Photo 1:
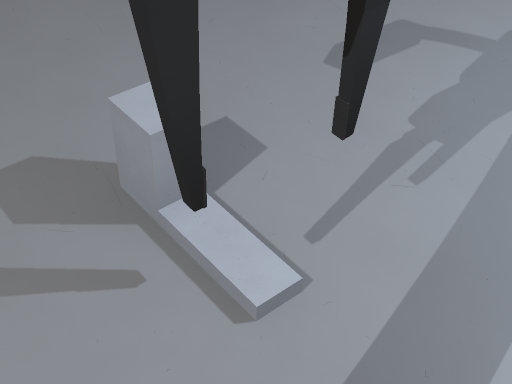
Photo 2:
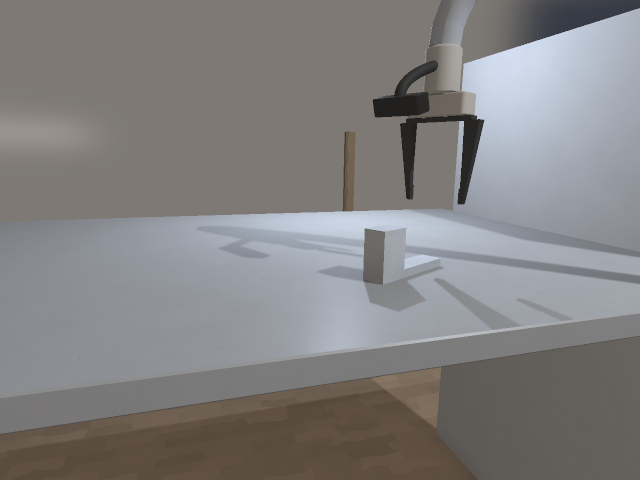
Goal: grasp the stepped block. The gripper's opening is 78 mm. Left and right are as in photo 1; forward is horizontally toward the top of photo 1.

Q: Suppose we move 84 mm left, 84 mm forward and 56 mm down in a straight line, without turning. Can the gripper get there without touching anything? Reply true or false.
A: true
